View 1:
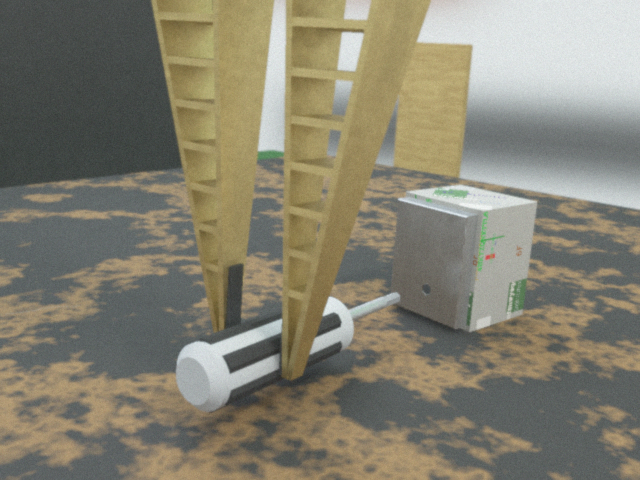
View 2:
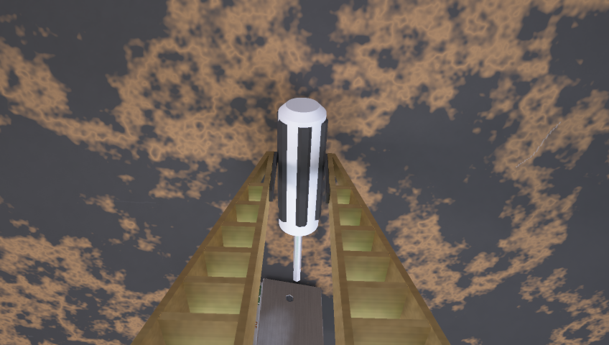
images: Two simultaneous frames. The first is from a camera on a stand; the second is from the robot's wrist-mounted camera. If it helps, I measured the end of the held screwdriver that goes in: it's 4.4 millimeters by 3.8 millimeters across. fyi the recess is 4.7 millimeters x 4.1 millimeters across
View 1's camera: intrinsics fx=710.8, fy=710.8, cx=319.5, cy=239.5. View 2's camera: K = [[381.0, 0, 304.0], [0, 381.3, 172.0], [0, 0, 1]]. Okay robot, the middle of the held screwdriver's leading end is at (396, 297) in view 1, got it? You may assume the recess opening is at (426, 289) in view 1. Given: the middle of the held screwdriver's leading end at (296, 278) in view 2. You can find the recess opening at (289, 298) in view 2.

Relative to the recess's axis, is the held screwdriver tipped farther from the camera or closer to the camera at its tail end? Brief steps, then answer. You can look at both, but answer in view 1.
If it were straight, the held screwdriver would be seen about 46° from end-on
It's seen about 34° from end-on
Its tail end leans 46 - 34 = 12° closer to the camera, so its tip points farther from the camera
So: Closer
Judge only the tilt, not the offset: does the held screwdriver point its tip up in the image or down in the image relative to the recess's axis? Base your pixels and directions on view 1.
Up
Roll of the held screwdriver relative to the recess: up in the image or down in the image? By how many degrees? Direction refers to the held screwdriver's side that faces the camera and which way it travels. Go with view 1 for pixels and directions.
Hard to tell from this view: somewhere between 5° up and 25° down. I'd look again from closer, or from another side.
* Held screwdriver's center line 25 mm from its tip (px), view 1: (360, 311)
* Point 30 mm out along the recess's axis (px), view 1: (373, 302)
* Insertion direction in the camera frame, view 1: [0.76, -0.13, 0.63]
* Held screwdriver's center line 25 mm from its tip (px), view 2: (297, 248)
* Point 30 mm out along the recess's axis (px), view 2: (302, 264)
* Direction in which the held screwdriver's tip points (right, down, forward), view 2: [-0.03, 0.81, 0.58]
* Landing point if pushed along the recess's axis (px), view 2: (289, 298)
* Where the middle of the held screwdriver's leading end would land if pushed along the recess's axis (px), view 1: (426, 289)
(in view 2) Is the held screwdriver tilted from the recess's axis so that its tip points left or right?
Right
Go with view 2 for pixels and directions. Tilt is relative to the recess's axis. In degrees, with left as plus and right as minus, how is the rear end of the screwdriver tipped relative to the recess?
+12°
